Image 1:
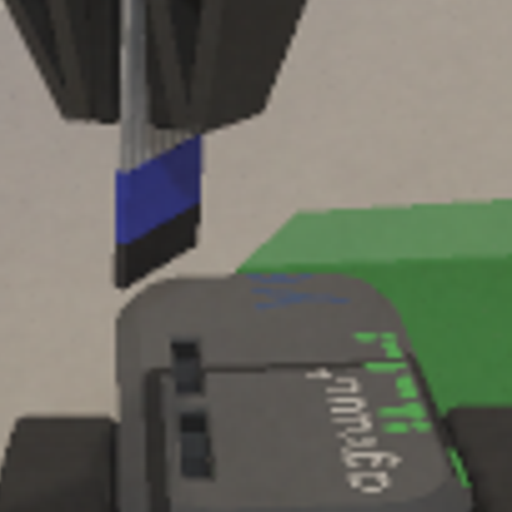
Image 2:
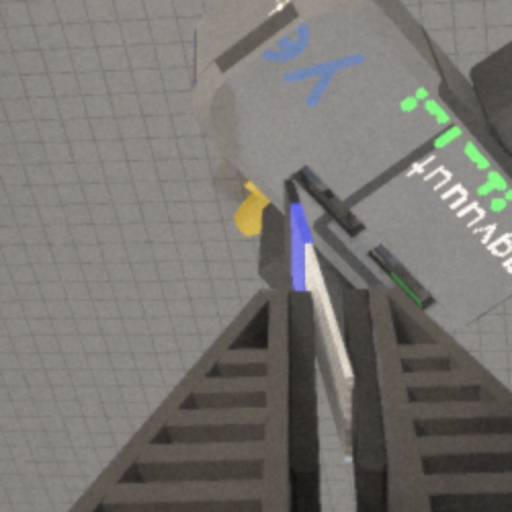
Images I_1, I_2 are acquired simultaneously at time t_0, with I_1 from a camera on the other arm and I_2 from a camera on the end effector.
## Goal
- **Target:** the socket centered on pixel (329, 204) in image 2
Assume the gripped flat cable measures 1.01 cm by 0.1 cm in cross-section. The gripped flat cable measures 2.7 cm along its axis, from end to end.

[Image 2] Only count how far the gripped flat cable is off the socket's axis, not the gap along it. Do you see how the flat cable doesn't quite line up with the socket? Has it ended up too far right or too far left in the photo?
It's ended up too far left.
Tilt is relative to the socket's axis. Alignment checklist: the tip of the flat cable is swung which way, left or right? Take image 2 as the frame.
left
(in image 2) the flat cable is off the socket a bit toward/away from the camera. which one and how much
toward, 3.6 mm
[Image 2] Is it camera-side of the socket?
Yes.
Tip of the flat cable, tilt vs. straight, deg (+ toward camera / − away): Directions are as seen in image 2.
5°
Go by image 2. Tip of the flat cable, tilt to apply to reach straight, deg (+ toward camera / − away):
-5°
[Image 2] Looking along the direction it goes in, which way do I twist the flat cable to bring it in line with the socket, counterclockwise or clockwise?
Twist it 37° counterclockwise.
